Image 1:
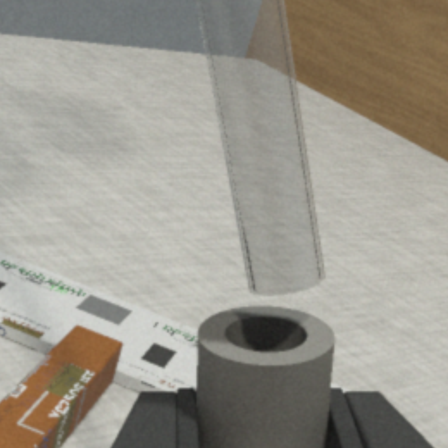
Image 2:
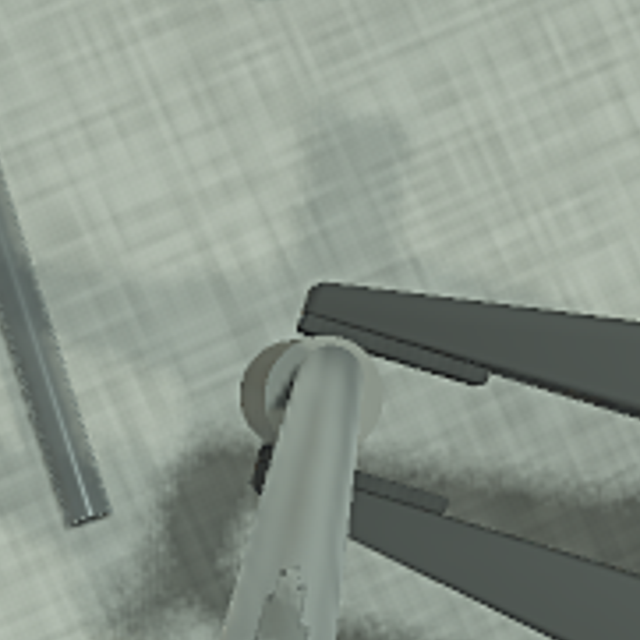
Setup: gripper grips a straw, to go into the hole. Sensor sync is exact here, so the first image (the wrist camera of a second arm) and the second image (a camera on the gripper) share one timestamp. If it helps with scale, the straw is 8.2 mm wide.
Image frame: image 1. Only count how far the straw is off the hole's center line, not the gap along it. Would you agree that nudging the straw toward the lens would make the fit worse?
No

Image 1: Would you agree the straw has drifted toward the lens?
No

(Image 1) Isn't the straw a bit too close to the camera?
No

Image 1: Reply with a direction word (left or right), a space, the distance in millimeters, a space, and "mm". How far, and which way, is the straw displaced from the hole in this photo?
right 2 mm

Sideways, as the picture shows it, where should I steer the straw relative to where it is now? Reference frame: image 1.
Further left

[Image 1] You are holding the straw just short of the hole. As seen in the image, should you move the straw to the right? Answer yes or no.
No

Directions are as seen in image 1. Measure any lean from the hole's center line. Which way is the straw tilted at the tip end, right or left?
Right

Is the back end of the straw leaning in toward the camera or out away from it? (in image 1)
away

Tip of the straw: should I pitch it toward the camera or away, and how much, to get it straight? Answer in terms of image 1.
Away, 5°

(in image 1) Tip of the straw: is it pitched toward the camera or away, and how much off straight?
Toward, 5°
